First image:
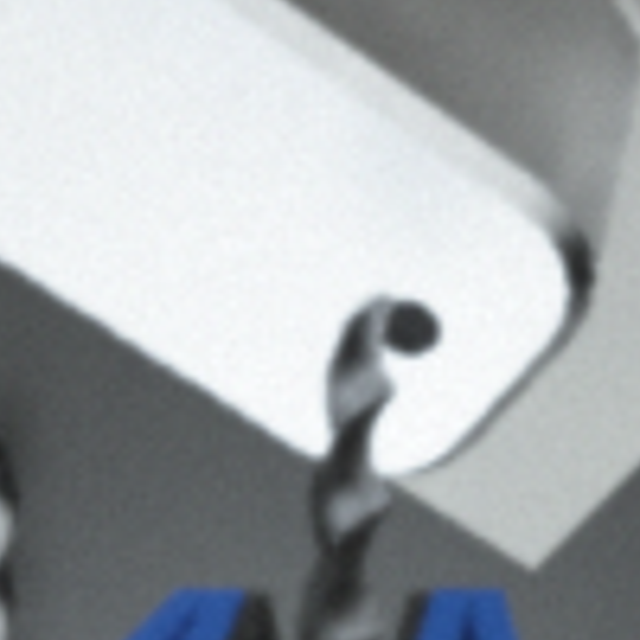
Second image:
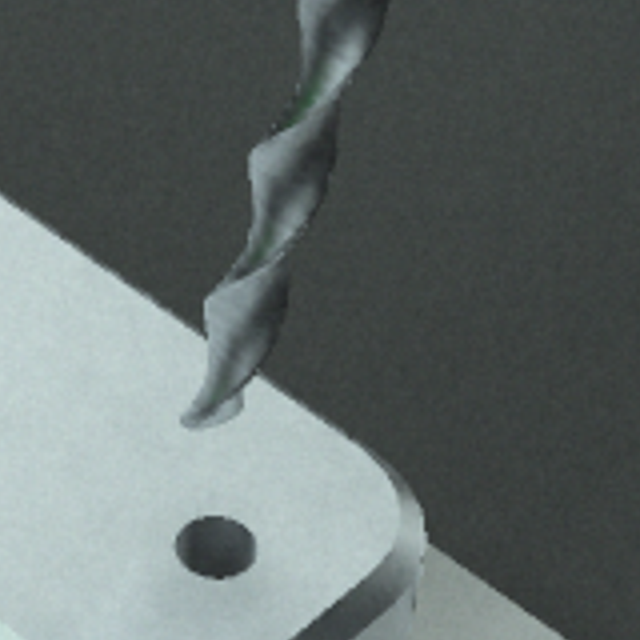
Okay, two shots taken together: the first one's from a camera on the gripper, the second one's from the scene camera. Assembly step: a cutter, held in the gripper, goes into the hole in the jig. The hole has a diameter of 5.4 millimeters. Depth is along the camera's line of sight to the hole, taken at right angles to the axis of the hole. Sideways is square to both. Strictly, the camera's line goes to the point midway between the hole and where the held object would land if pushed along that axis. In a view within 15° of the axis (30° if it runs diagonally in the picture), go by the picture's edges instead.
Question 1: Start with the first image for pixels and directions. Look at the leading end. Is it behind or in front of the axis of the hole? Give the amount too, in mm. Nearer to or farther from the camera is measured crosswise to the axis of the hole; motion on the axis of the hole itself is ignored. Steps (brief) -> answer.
The first image: leading end at (367, 314), hole at (407, 327)
The second image: leading end at (212, 412), hole at (216, 547)
Let g be the gap along the axis, d the offset away from the first image's camera, and s the offset to the right in the first image
s ≈ -2.9 mm
In the first image it looks 0.0 mm out along the axis: 0.56 g + 0.83 d + 0.01 s = 0.0
In the second image it looks 8.5 mm out along the axis: 0.66 g - 0.71 d - 0.25 s = 8.5
Solving: g = 6.8 mm, d = -4.6 mm
So: In front, 4.6 mm
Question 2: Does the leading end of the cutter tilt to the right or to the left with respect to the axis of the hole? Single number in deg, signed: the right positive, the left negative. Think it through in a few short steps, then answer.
Leading end at (367, 314)
30 mm back along its center line: (344, 579)
If it were straight, that would be at (272, 577)
The difference has a component of 69.2 px to the right
At about 16.99 px/mm, that's 69.2 / 16.99 = 4.1 mm
Its rear end leans asin(4.1 / 30) = 8° that way, so its leading end points to the left
So: -8
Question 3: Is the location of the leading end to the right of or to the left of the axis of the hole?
Left
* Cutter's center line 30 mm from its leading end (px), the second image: (322, 67)
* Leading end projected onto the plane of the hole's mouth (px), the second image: (204, 484)
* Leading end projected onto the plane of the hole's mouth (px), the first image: (385, 264)
